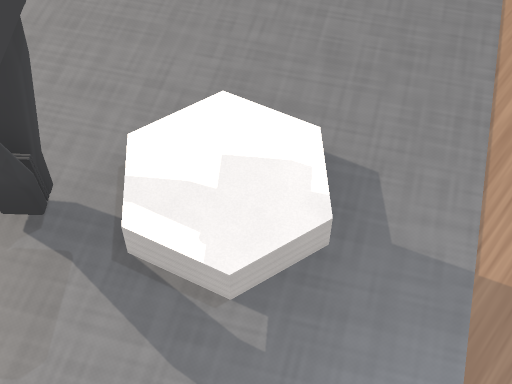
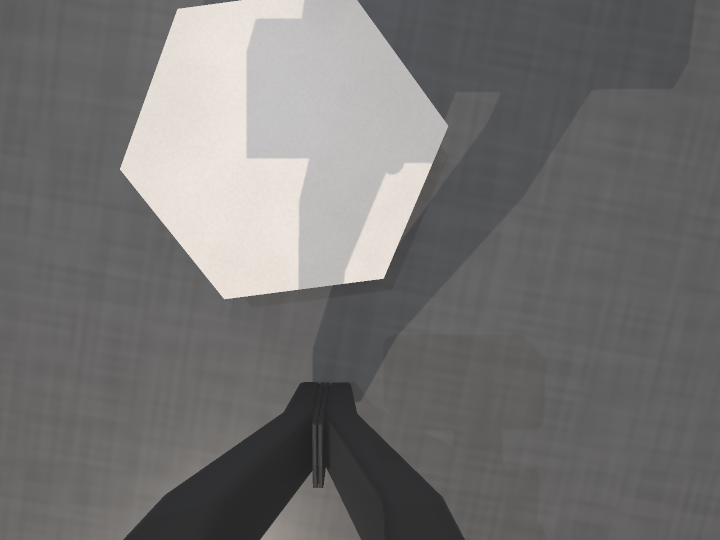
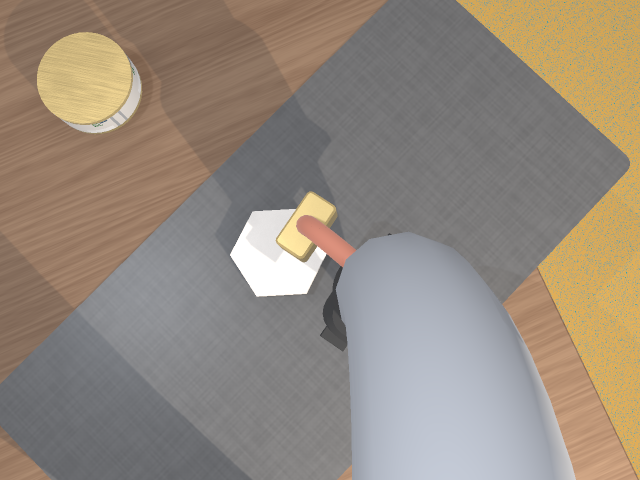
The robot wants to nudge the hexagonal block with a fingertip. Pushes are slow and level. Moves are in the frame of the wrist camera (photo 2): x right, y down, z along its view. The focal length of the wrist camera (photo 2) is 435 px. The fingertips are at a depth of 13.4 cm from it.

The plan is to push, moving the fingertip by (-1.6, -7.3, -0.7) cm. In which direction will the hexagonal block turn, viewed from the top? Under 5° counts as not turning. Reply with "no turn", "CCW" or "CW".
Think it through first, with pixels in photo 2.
The push goes from (325, 409) to (269, 166).
In photo 2, it goes mostly up.
The center of mass is at (288, 153).
The push's line passes left of the center of mass.
Pushing up, left of the center of mass, turns it clockwise.
Answer: CW

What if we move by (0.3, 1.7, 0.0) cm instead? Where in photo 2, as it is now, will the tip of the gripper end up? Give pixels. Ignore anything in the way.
(336, 465)

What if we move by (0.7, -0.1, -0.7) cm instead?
(346, 413)

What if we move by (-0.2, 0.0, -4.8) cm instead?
(297, 486)

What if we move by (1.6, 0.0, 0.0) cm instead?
(378, 410)
